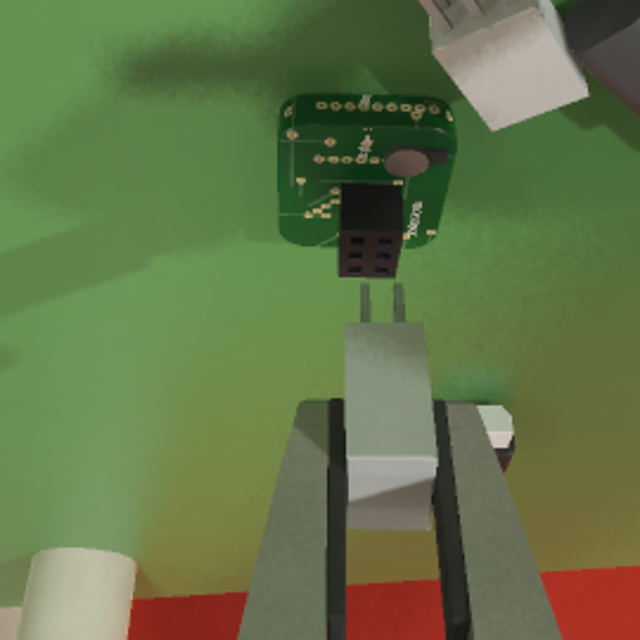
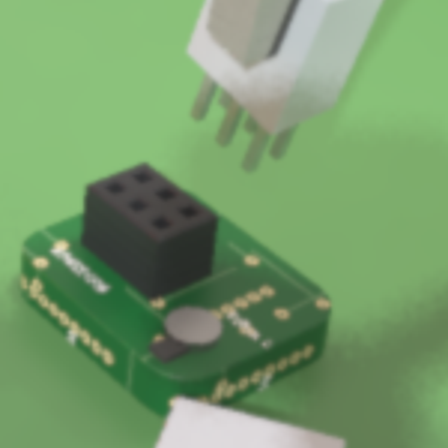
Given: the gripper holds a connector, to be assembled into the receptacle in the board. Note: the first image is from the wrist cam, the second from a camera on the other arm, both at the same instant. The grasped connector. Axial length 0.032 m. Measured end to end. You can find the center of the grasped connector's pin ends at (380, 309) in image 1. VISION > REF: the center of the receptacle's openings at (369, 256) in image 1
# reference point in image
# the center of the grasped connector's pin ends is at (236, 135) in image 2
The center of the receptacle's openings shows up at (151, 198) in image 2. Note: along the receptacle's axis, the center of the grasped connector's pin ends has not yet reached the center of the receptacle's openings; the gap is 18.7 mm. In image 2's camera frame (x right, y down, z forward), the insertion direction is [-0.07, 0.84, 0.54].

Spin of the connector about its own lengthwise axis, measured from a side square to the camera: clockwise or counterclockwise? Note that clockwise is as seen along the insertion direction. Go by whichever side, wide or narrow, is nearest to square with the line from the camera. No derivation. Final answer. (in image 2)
clockwise

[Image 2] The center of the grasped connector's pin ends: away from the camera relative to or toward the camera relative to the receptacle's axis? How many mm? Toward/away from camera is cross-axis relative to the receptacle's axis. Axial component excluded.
toward, 11 mm

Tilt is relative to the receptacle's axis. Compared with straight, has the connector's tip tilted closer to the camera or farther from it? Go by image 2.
Farther from the camera.

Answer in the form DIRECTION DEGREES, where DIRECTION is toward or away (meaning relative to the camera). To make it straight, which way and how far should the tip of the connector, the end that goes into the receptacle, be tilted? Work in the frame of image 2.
toward 10

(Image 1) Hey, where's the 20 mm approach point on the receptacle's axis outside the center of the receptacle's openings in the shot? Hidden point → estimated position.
(372, 358)

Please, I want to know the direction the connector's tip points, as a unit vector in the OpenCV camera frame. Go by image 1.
[0.03, -0.59, 0.81]

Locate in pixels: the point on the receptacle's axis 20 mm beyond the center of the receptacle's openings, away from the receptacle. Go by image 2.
(164, 75)

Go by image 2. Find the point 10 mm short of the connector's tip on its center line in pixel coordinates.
(259, 79)

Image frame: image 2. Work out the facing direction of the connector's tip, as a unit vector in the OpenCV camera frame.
[-0.24, 0.70, 0.68]

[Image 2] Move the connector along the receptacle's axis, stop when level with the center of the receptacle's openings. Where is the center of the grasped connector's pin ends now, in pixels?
(221, 252)

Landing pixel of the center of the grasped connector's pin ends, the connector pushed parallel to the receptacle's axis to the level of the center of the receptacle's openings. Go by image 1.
(377, 210)

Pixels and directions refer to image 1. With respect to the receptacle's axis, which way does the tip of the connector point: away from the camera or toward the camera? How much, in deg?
away, 15°
